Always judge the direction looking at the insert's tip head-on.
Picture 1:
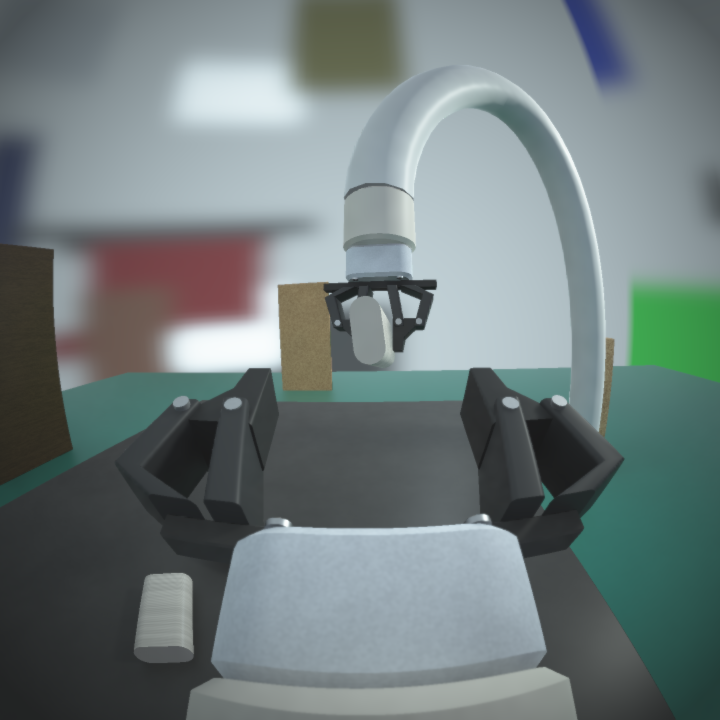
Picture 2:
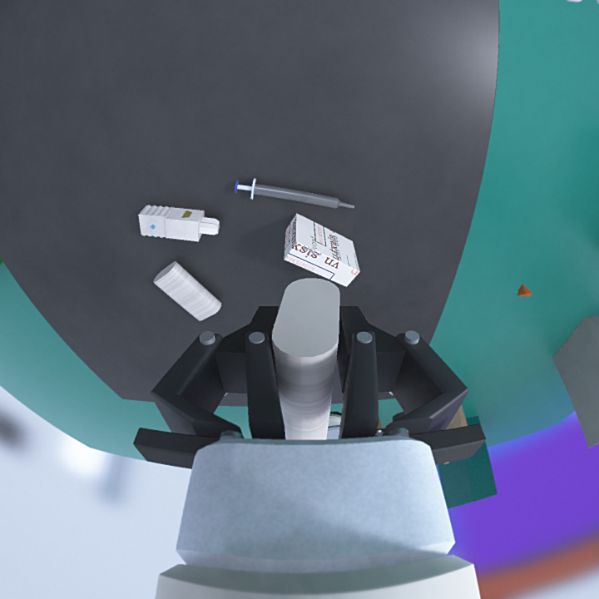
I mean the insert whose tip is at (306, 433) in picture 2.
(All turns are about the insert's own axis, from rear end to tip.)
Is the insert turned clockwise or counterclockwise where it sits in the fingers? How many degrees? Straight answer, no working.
Counterclockwise, 7.3 deg
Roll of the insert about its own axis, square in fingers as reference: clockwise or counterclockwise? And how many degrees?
Counterclockwise, 7.3 deg
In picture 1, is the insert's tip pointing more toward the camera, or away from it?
Toward
